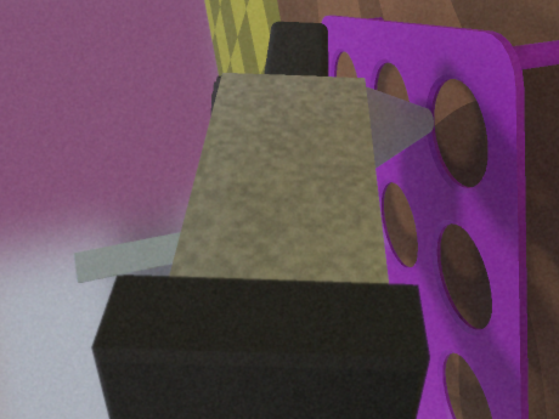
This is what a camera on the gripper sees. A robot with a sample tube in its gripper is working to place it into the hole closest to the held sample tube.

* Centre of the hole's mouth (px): (454, 134)
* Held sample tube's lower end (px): (427, 120)
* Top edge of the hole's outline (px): (444, 79)
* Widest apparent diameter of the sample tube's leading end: 25 px
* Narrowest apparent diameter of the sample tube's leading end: 13 px
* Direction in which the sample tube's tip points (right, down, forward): [0.93, -0.10, 0.35]
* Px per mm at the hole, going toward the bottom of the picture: 4.2
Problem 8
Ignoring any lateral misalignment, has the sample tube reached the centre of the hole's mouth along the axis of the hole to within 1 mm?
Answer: Yes
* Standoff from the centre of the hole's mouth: 0.4 mm
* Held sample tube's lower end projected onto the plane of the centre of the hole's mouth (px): (428, 120)
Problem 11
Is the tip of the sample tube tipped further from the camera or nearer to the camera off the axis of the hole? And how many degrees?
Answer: Further, 4.1°
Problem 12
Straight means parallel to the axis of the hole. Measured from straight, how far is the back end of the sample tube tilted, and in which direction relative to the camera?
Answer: 4.1°, toward the camera
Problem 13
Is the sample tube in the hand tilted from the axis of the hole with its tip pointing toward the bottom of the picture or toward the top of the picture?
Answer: Down
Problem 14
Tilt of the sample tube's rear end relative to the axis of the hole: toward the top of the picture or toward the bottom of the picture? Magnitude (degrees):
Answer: Up, 2.1°
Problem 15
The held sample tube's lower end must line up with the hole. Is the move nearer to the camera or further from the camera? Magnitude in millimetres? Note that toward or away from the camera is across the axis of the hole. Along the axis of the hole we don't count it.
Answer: Nearer, 11.9 mm
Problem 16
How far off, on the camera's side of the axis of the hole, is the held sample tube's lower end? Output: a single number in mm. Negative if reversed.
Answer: -11.9
